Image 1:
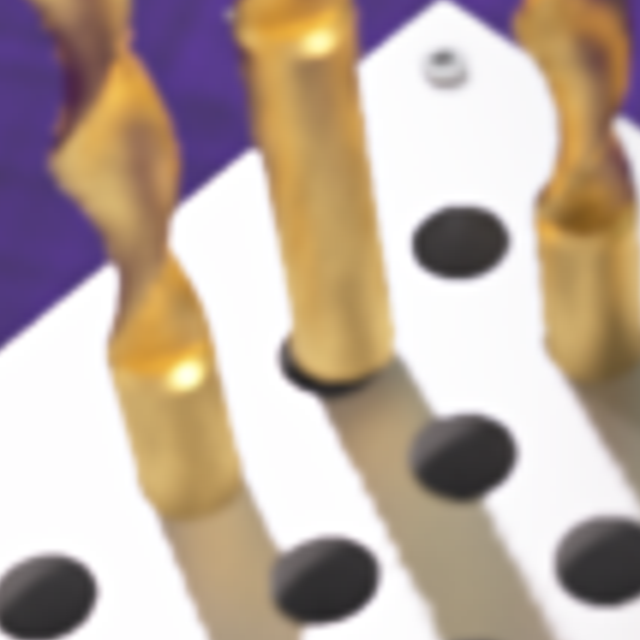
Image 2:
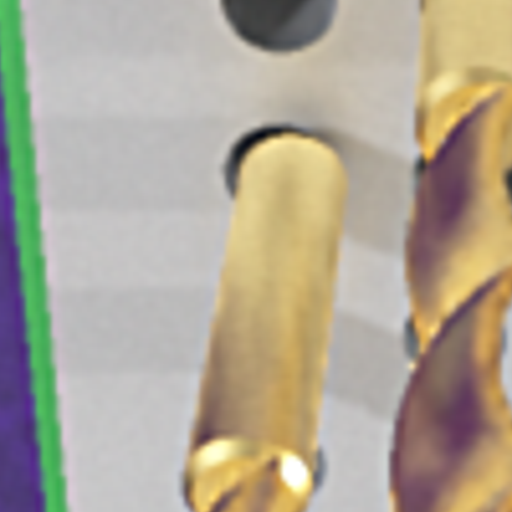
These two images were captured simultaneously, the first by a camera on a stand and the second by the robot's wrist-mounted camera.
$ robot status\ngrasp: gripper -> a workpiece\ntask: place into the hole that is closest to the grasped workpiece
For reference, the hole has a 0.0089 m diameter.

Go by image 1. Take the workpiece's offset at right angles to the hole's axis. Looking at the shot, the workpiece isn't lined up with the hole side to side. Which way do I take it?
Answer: Left
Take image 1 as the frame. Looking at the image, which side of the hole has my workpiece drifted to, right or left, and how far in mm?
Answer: Right, 1.5 mm
